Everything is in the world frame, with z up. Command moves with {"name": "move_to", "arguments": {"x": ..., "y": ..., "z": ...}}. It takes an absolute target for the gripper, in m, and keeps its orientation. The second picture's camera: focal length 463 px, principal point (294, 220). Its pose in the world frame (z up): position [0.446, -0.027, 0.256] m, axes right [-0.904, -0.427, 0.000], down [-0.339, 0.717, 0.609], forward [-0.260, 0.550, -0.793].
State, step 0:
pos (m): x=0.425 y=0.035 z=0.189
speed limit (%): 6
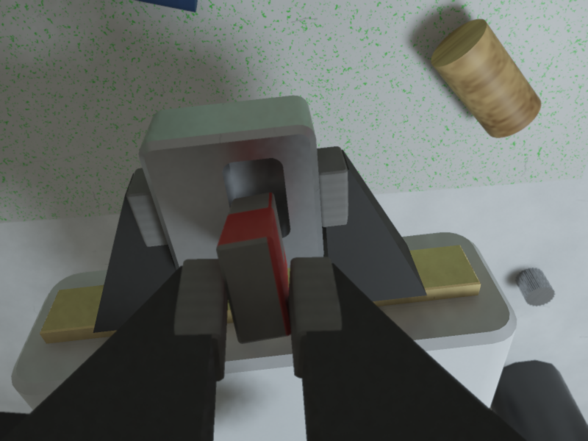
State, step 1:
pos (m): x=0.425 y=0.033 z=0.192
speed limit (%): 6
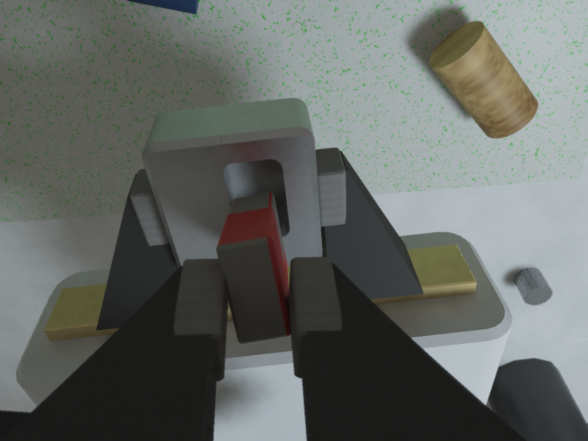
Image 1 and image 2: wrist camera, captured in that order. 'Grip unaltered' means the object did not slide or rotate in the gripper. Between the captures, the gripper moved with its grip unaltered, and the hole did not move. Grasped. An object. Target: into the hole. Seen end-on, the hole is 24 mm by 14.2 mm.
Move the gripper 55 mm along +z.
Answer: {"name": "move_to", "arguments": {"x": 0.425, "y": 0.033, "z": 0.247}}

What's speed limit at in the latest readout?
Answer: 6%
